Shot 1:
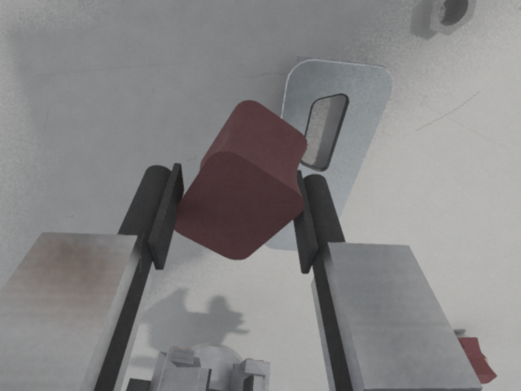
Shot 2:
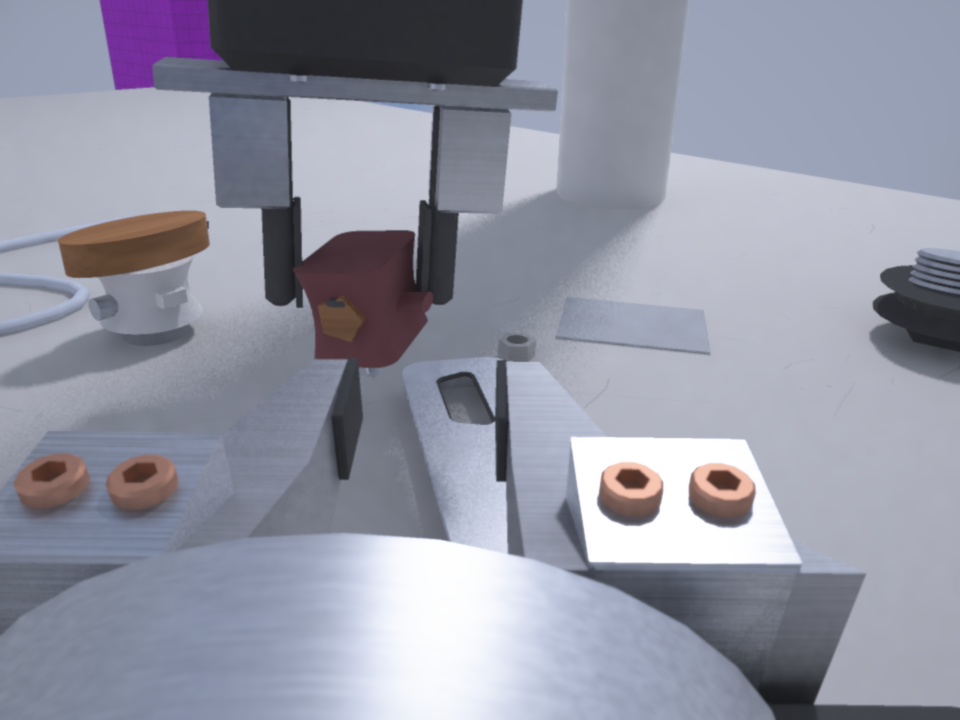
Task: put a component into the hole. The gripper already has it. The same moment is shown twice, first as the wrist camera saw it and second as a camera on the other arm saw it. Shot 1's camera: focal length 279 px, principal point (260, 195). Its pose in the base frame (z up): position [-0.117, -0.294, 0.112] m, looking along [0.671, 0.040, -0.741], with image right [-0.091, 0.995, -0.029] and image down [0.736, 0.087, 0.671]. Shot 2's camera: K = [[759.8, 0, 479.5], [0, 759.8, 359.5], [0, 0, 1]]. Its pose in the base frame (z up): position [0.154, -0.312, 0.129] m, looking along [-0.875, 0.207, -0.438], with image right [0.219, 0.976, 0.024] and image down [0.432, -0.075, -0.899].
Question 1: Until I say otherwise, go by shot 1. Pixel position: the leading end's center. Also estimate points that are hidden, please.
(254, 143)
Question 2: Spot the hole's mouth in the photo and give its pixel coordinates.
(321, 136)
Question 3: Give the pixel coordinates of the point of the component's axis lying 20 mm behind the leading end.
(244, 175)
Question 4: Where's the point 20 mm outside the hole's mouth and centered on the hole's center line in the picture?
(328, 164)
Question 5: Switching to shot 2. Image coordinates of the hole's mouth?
(463, 397)
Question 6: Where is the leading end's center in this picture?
(378, 365)
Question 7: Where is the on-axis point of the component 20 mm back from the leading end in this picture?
(367, 307)
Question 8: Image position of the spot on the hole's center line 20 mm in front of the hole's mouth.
(464, 341)
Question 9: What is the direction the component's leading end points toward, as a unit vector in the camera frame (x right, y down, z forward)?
[0.10, 0.88, 0.46]
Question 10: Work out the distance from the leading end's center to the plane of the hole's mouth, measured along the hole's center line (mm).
13 mm
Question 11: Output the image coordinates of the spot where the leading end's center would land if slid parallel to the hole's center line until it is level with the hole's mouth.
(379, 402)
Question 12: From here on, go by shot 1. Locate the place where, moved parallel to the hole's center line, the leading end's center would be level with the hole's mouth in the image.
(256, 126)
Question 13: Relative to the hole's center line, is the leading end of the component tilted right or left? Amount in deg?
Right, 7°
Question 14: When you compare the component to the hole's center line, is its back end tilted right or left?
Left
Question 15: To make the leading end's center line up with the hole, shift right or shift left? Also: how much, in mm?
Right, 26 mm
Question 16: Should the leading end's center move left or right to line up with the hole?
Right
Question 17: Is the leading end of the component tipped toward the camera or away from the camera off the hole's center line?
Away
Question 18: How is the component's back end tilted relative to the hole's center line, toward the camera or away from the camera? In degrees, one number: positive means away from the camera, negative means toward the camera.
-2
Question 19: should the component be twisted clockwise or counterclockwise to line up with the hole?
counterclockwise
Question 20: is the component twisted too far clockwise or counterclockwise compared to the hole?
clockwise
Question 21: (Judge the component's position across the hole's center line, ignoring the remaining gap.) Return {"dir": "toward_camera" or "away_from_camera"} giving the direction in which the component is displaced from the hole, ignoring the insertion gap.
{"dir": "toward_camera"}
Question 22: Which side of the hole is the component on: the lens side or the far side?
the lens side
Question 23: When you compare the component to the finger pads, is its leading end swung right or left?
Right
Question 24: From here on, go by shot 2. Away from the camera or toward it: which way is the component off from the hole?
toward
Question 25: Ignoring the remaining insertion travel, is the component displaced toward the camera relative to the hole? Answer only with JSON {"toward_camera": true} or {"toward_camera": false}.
{"toward_camera": true}
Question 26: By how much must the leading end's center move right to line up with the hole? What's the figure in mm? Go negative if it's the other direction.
27
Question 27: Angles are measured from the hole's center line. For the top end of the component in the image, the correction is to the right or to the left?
right
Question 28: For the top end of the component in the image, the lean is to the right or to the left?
left
